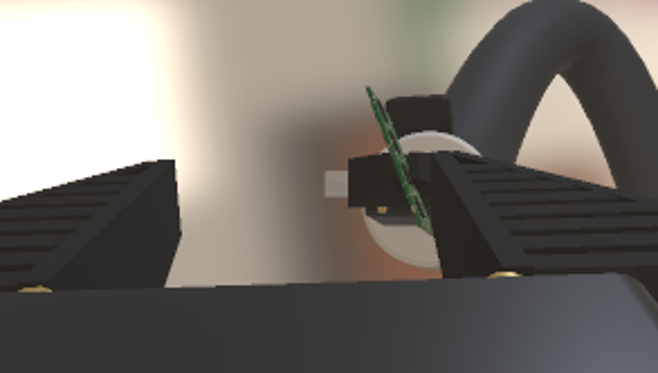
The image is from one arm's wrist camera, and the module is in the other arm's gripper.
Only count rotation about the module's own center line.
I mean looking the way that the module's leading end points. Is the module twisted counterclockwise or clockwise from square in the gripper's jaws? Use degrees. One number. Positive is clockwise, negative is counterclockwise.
21
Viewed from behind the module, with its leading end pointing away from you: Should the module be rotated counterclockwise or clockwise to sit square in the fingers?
Counterclockwise
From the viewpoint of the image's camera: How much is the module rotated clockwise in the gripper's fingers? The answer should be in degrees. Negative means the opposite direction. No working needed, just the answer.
-21
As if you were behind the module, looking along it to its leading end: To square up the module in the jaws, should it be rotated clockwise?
No
